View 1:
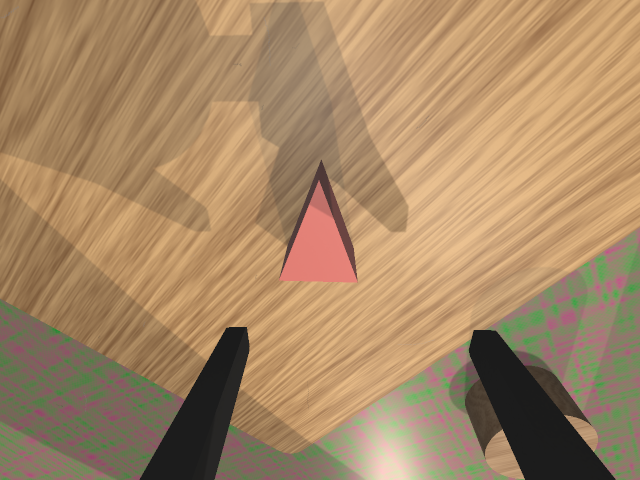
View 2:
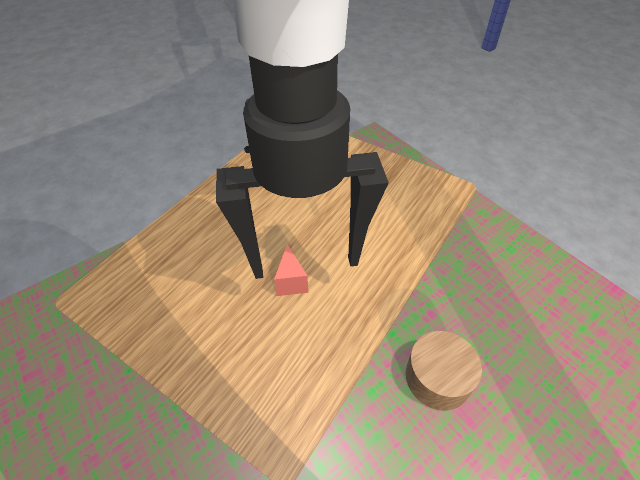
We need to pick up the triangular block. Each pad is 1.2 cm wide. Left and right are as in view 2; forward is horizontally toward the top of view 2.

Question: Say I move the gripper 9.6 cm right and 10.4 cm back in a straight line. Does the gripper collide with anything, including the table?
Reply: No.
